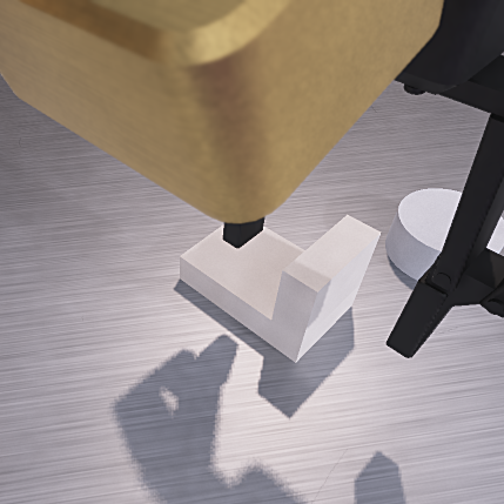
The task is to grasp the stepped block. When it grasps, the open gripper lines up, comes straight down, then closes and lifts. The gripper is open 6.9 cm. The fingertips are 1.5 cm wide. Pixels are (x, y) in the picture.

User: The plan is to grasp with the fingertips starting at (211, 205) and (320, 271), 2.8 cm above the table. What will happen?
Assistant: A finger hits the stepped block on the way in.
